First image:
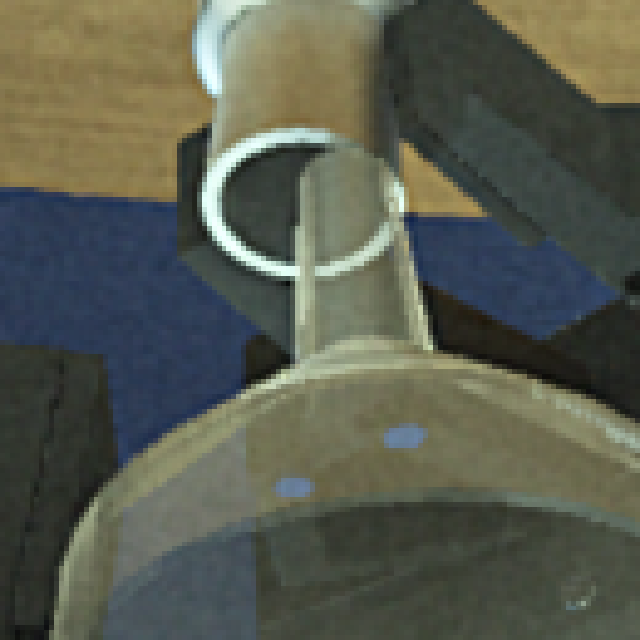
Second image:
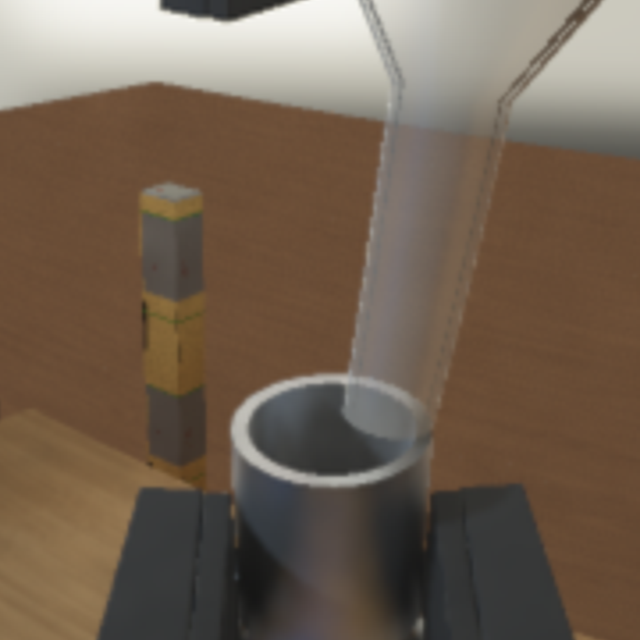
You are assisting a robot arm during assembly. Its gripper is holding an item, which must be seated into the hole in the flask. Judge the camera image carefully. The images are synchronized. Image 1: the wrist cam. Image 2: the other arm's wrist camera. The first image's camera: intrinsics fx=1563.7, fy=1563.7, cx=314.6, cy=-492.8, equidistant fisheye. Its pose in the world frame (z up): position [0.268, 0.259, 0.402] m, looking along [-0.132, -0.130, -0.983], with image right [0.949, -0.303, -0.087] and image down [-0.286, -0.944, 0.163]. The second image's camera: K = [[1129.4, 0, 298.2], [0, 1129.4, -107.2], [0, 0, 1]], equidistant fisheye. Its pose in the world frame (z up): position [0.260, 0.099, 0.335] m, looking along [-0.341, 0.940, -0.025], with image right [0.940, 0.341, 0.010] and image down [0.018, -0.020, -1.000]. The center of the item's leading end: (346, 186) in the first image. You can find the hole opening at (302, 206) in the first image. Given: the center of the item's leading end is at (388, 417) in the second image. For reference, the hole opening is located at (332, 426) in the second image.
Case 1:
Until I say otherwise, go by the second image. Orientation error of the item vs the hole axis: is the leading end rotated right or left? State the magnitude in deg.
left, 8.6 degrees
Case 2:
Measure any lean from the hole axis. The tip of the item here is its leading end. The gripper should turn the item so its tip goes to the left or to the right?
So the tip goes to the right.
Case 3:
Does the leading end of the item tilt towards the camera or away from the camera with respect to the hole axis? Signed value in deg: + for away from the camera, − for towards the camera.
-6.3
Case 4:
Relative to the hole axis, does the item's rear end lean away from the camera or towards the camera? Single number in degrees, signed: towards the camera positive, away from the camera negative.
-6.3
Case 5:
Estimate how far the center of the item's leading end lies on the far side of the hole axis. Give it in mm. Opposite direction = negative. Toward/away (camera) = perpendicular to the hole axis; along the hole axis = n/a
0
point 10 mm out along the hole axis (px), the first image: (298, 281)
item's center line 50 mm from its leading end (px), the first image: (389, 583)
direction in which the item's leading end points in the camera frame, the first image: [-0.03, -0.08, 1.00]
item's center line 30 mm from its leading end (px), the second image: (451, 92)
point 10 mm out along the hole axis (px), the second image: (333, 331)
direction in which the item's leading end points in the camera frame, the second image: [-0.15, 0.99, 0.03]
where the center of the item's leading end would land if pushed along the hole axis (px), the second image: (388, 425)
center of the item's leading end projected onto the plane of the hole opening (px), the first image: (346, 180)
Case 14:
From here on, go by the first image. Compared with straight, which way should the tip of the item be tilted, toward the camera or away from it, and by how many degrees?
Toward the camera, 10.1°
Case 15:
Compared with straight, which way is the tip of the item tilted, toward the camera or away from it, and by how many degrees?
Away from the camera, 10.1°
